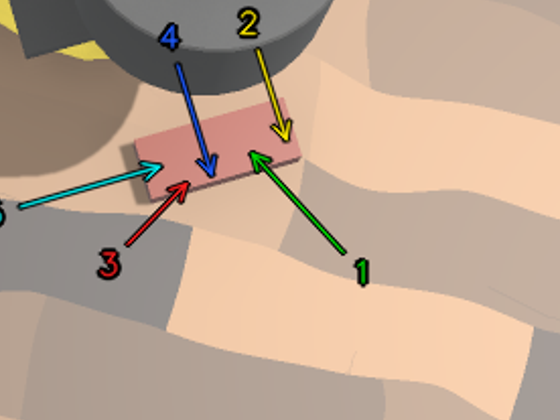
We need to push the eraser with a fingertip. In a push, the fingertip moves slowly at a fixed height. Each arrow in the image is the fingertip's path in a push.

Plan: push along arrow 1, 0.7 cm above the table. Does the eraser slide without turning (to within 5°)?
No.
